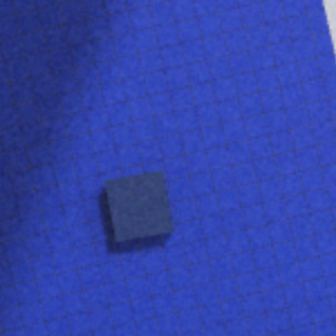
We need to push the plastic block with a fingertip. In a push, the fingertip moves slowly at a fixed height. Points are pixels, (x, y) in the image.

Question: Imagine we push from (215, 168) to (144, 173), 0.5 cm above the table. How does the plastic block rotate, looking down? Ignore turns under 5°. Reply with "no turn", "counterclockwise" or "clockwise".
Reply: counterclockwise
